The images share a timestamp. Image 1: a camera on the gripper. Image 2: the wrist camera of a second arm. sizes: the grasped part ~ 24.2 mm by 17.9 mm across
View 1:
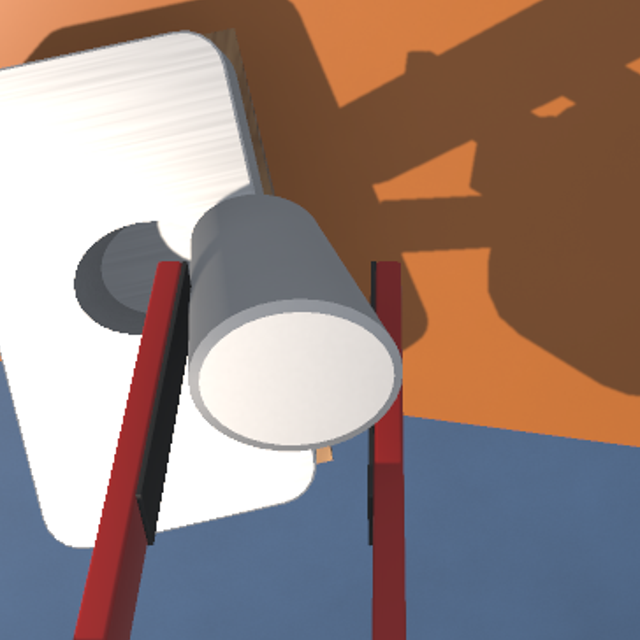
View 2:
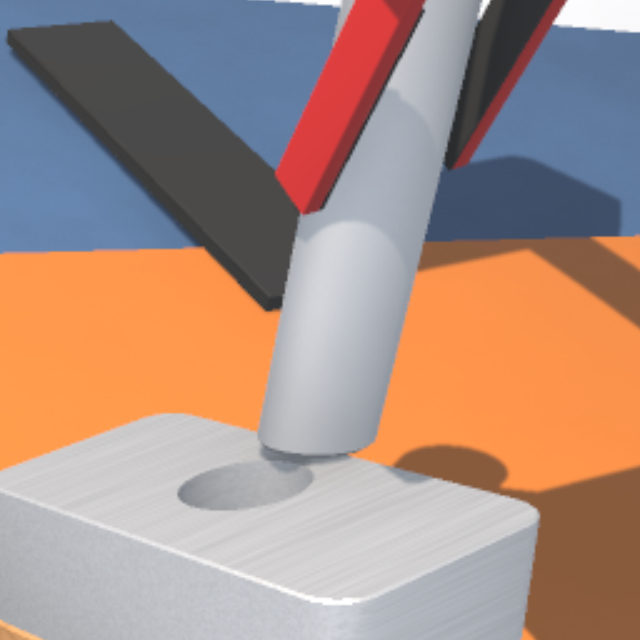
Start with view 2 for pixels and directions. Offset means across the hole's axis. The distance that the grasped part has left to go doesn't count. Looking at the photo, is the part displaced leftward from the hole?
No

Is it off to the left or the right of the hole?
right

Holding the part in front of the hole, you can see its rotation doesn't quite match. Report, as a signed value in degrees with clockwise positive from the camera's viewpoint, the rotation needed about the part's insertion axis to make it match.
-12 degrees

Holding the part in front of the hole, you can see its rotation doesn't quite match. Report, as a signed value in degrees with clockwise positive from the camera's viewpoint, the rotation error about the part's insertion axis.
+12 degrees

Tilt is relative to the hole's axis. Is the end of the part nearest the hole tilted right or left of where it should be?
left

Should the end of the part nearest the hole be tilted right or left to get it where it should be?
right

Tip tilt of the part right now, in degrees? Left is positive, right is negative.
+8°

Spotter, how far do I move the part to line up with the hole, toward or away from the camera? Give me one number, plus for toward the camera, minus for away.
+18 mm

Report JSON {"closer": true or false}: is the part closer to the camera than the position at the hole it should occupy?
{"closer": false}
